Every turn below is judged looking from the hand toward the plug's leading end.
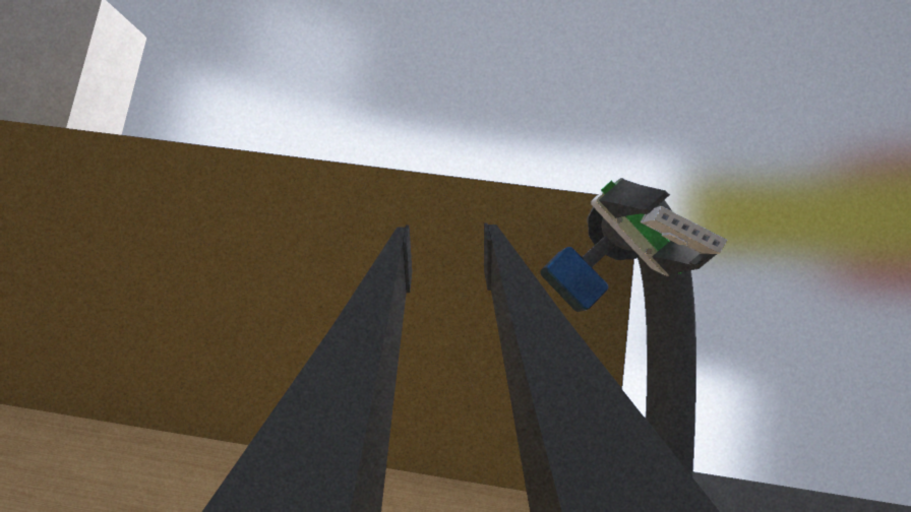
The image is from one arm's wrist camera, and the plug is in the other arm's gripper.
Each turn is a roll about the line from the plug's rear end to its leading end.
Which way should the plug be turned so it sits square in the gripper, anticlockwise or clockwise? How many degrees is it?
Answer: Anticlockwise, 19 degrees

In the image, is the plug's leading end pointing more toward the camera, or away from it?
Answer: Toward
